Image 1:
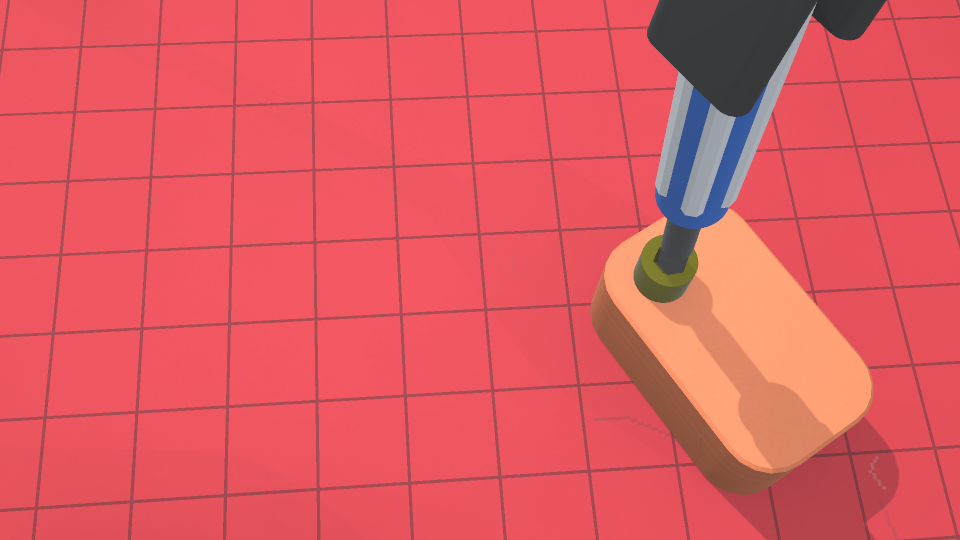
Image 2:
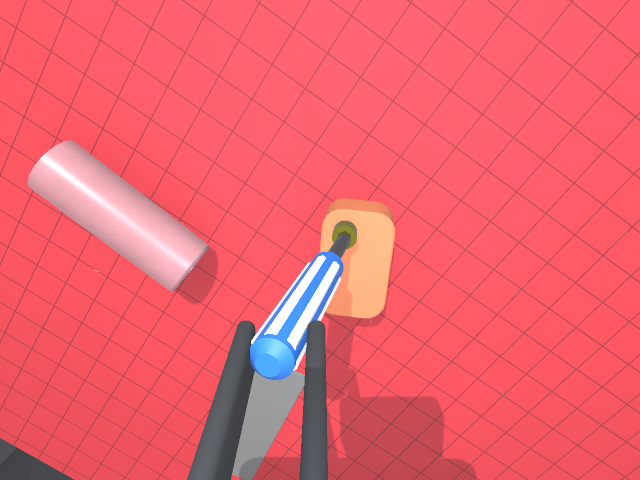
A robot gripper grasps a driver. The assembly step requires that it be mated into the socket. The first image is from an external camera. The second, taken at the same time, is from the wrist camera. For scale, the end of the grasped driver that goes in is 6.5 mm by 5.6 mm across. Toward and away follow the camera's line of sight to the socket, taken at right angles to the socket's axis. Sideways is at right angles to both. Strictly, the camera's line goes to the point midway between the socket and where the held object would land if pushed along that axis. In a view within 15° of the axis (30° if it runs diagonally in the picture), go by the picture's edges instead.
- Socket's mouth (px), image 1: [669, 260]
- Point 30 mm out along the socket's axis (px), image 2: [340, 261]
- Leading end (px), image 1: [672, 261]

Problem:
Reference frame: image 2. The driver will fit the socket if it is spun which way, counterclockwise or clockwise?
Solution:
clockwise
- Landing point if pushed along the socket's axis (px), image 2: [344, 239]
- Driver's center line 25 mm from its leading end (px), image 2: [332, 257]

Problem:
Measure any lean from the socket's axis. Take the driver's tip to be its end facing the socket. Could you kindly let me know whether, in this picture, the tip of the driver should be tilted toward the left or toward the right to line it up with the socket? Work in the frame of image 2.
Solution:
The tip should be tilted toward the left.

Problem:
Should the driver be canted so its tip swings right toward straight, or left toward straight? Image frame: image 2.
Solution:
Left
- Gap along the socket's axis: 0.5 mm
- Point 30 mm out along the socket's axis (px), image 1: [705, 191]
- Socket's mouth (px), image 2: [344, 237]
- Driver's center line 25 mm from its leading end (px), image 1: [686, 215]
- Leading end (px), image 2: [344, 239]

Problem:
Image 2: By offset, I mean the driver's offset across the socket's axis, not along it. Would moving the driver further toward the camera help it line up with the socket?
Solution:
Yes
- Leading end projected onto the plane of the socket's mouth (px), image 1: [671, 262]

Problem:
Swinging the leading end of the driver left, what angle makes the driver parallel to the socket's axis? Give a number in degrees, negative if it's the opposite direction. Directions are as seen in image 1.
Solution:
4

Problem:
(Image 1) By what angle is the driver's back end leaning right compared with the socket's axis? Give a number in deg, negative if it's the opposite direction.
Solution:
-4
